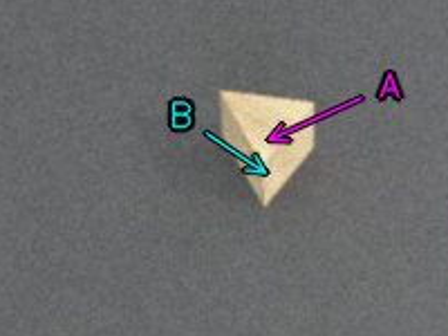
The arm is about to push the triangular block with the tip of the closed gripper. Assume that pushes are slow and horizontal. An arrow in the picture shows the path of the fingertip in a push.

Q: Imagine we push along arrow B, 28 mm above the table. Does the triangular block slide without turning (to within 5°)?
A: No
